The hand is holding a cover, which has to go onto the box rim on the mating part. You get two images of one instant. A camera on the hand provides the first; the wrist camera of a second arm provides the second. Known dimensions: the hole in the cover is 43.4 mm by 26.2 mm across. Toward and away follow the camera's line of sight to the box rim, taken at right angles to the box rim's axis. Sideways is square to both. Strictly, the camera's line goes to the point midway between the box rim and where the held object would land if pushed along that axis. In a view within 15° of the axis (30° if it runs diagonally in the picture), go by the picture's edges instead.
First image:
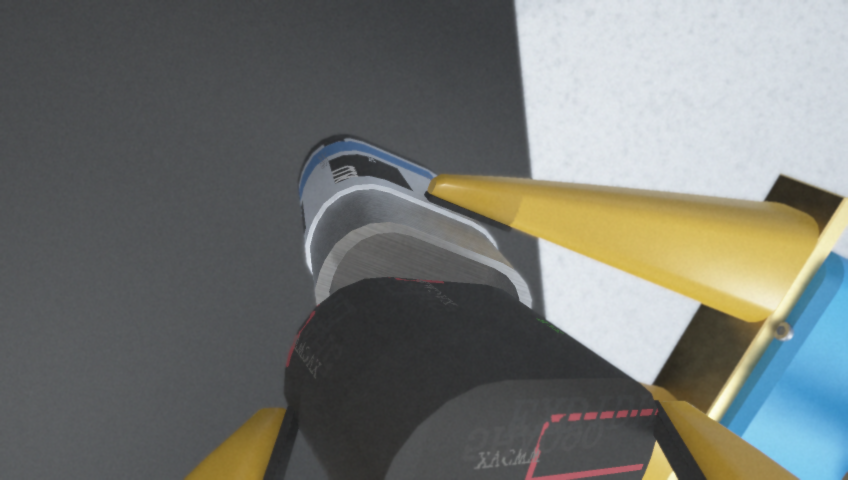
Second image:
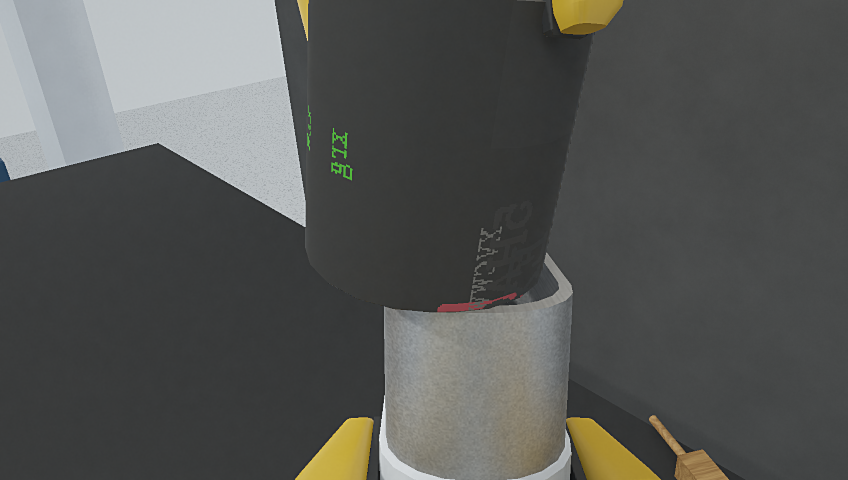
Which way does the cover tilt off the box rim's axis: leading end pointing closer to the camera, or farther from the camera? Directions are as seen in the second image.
Farther

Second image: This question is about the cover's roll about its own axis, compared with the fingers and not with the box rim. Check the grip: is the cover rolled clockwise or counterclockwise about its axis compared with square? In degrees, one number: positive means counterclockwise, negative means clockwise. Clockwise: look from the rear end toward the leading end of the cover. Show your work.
Across its leading end, its midline runs from (305, 212) to (517, 216)
Square in the fingers, that would run from (311, 228) to (504, 202)
So it's rolled about 18° clockwise
Final answer: -18

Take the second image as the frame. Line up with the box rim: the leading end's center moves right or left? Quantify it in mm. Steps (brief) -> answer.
Leading end at (414, 214), box rim at (471, 265)
Gap along the axis ≈ 7.3 mm
Pushed straight on, it lands at (415, 264)
Its miss has a component of 56.9 px left
Scale that way ≈ 6.95 px/mm
Offset = 56.9 / 6.95 = 8.2 mm
Final answer: Right, 8.2 mm

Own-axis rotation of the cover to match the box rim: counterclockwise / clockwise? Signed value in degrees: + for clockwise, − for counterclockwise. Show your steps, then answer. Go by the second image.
Across its leading end, its midline runs from (305, 212) to (517, 216)
Matched to the box rim, that would run from (307, 204) to (521, 224)
So it's rolled about 9° counterclockwise
Final answer: 9

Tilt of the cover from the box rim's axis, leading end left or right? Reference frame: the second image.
Left

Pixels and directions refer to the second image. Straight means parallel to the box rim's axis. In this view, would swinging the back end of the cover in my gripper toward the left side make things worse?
No

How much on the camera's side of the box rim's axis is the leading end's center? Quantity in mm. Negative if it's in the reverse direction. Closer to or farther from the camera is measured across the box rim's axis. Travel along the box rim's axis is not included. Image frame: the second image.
-0.1
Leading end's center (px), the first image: (415, 360)
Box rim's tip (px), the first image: (428, 303)
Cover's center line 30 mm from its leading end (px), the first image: (517, 464)
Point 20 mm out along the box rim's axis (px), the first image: (455, 358)
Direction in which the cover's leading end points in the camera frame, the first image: [-0.48, -0.33, 0.81]
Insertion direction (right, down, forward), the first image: [-0.20, -0.34, 0.92]
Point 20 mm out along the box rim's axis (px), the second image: (474, 124)
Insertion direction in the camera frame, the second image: [0.00, 0.97, 0.22]
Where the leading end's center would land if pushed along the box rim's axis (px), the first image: (407, 340)
